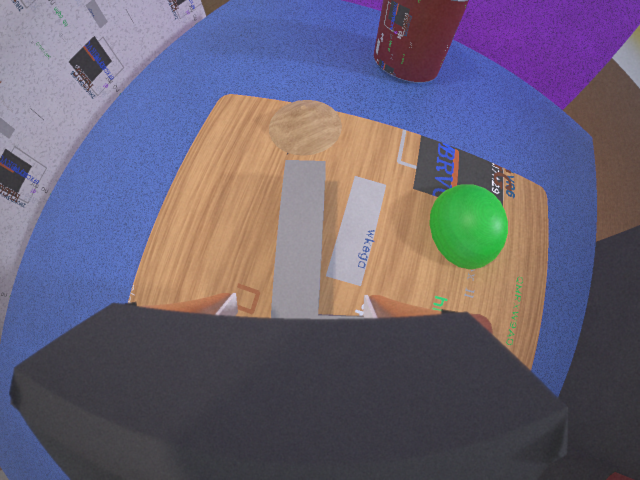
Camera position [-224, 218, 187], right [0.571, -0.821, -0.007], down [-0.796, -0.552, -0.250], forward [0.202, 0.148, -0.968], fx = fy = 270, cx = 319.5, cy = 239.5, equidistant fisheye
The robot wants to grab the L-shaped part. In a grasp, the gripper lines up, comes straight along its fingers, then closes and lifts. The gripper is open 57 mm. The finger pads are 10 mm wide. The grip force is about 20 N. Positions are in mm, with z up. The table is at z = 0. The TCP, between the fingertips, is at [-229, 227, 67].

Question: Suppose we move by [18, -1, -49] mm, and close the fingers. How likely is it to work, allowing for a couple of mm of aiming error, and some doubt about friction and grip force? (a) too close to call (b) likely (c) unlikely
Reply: a

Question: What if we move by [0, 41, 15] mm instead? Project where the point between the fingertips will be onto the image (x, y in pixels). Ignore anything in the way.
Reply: [217, 244]

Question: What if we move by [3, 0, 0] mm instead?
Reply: [303, 299]

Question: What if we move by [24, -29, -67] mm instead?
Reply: [361, 300]

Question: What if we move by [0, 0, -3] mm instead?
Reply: [299, 304]
